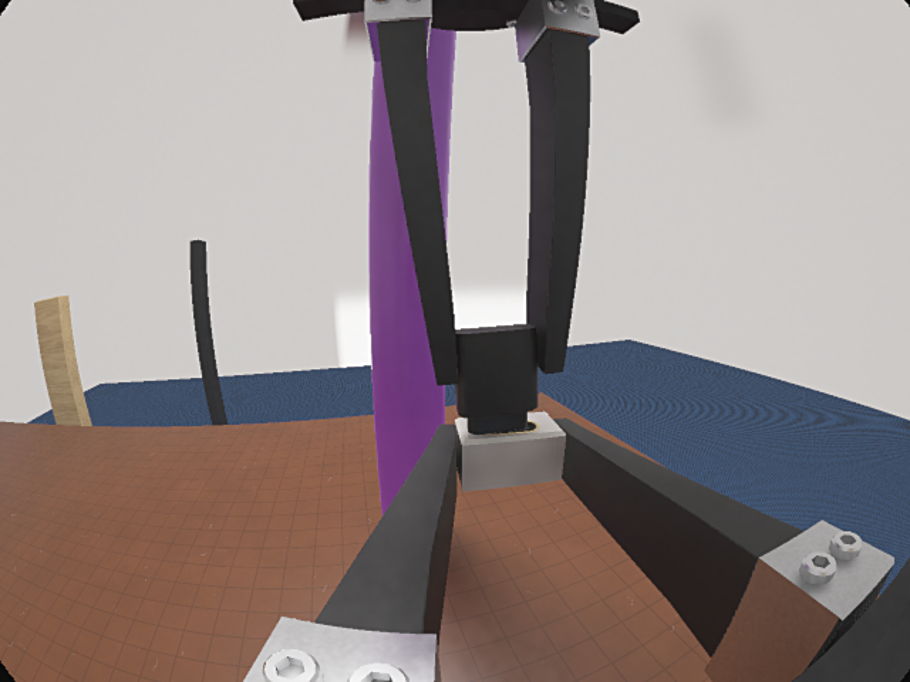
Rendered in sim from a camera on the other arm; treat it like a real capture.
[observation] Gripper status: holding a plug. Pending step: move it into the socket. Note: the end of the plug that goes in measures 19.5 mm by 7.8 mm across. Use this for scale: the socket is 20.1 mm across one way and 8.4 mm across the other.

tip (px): x=497, y=427
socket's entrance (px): x=507, y=427
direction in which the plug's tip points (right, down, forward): [0.07, 0.98, 0.17]
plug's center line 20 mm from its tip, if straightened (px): x=499, y=368
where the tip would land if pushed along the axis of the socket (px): x=497, y=434
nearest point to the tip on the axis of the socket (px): x=507, y=421

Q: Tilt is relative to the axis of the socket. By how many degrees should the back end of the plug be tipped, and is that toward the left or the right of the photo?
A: 3°, toward the right.

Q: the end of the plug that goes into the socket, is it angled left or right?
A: right

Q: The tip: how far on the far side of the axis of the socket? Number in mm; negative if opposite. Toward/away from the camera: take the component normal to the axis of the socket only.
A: -5.3

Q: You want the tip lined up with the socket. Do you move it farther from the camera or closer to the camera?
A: farther

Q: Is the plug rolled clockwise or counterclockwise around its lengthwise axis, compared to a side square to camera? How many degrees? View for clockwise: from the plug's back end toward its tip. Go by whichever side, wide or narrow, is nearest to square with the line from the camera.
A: 12° counterclockwise

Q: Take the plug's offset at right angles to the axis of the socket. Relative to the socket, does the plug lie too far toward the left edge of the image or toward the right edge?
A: It lies too far toward the left edge.

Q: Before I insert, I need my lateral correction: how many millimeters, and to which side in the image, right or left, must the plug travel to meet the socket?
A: 3.3 mm, right
